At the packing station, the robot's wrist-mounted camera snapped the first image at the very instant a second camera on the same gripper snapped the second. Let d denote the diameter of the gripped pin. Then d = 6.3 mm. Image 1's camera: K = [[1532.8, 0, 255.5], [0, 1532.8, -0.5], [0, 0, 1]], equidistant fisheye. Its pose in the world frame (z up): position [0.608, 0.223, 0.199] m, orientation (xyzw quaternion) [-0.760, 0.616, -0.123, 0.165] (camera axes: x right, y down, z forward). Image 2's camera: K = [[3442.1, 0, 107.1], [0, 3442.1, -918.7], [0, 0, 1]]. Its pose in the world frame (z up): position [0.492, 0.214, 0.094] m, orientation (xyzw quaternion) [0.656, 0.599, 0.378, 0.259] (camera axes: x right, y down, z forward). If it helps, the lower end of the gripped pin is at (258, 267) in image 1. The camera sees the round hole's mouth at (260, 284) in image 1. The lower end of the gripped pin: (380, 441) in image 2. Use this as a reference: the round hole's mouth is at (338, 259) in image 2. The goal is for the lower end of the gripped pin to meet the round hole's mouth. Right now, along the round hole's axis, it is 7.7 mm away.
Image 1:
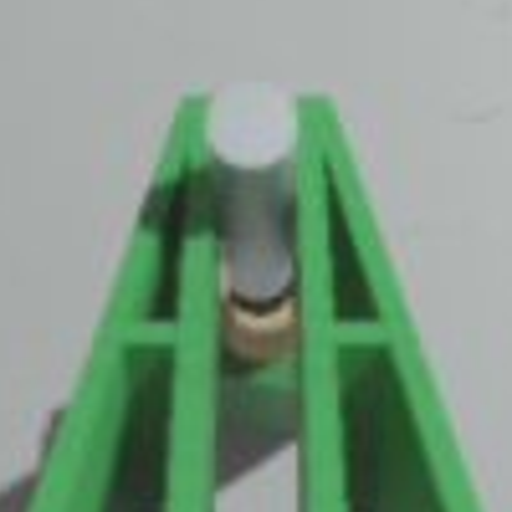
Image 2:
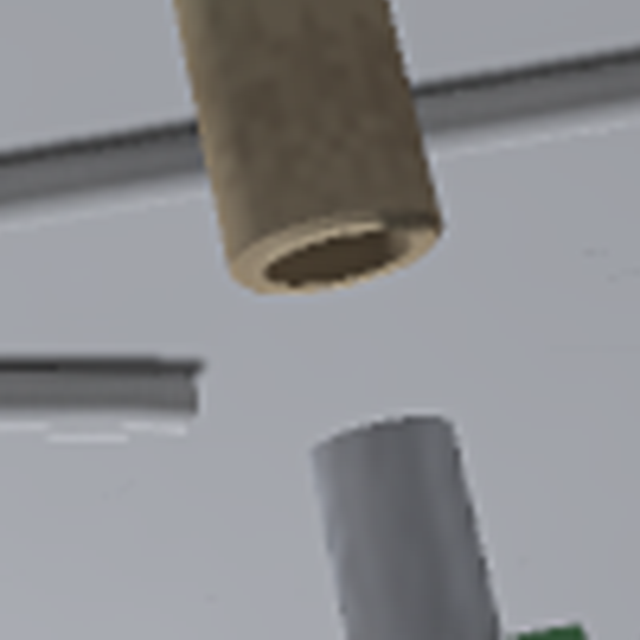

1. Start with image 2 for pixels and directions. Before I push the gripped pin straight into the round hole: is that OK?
Yes. It's lined up and straight, so slide it straight in.
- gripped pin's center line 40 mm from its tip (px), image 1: (251, 131)
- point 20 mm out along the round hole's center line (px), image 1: (257, 232)
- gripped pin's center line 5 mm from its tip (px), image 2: (408, 566)
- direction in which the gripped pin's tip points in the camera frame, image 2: [-0.18, -0.79, 0.58]
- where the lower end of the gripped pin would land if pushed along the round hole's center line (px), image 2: (339, 258)
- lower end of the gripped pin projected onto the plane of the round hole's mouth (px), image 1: (259, 286)

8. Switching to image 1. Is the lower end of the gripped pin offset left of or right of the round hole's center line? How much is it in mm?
0 mm
